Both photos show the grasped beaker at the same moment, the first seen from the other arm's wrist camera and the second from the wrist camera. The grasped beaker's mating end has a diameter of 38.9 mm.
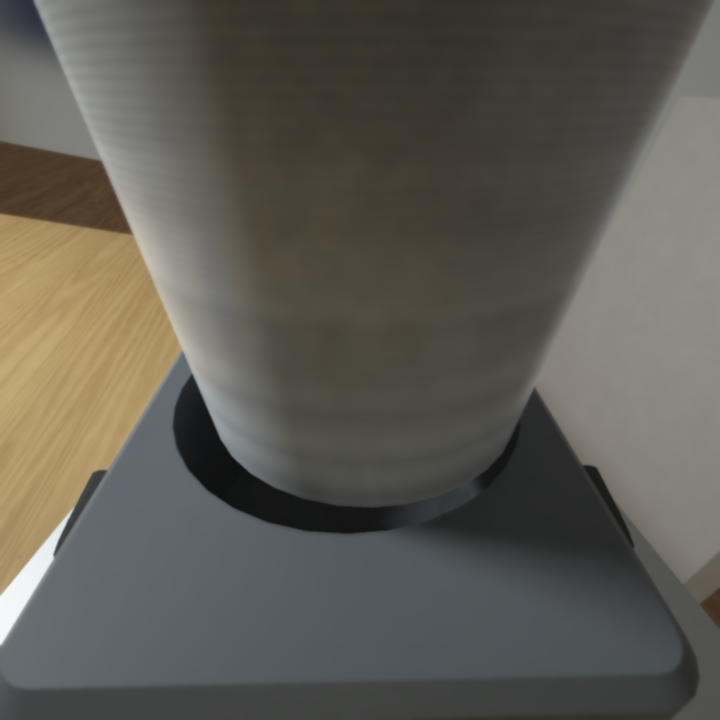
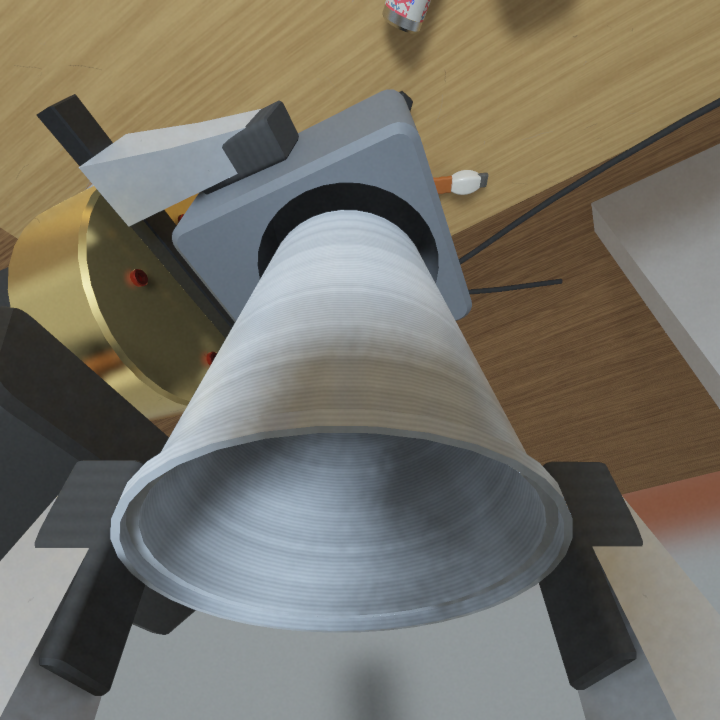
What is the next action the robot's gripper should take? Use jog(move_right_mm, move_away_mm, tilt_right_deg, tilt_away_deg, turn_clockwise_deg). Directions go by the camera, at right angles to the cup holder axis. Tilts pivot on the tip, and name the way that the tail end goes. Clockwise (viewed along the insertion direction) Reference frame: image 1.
jog(-2.2, 1.1, 0, 0, 0)
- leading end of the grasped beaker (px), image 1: (364,386)
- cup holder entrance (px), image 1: (348,387)
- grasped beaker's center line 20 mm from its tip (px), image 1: (366,240)
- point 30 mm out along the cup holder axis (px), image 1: (347,147)
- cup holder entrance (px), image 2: (348,273)
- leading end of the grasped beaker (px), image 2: (348,284)
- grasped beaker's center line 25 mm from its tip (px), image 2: (347,347)
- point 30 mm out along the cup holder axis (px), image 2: (347,351)
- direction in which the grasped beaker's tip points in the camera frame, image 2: [-0.01, -0.67, 0.74]
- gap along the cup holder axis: 1.0 mm
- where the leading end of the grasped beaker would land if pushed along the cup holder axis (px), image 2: (348,282)
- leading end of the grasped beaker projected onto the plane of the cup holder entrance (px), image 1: (364,392)
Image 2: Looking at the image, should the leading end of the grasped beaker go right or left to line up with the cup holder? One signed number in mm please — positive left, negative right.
-0.1
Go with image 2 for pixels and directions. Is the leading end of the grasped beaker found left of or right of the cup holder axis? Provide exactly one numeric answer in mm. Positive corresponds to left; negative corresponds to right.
+0.1
